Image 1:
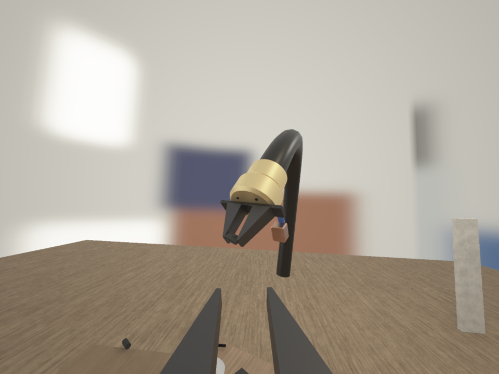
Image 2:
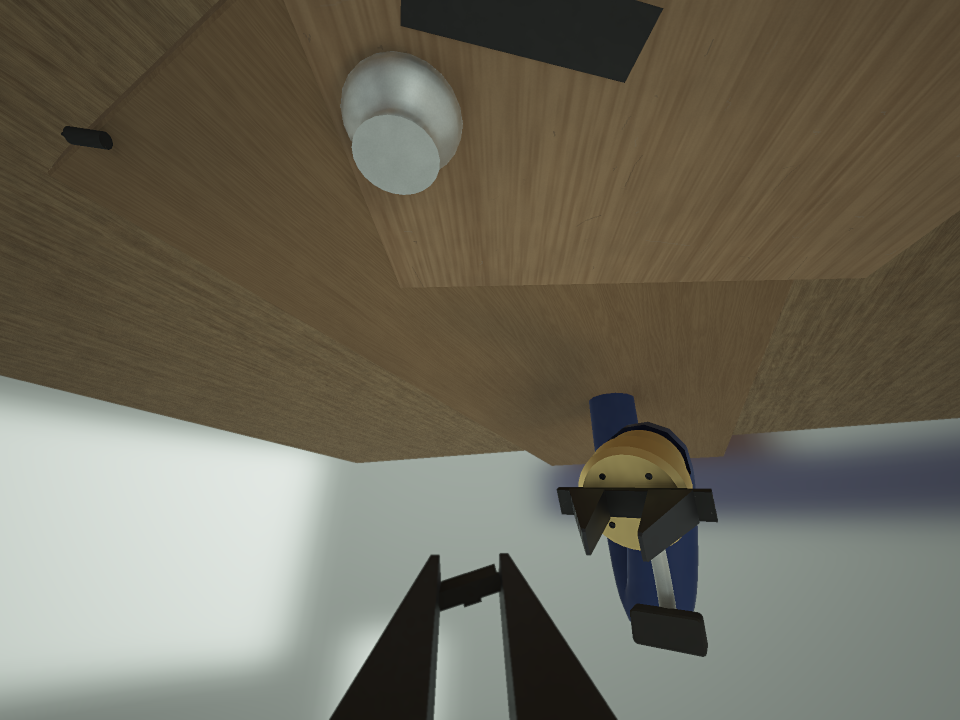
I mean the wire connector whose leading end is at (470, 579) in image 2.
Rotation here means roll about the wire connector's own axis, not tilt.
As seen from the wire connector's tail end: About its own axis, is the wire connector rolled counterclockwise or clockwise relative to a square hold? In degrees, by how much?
16 degrees counterclockwise
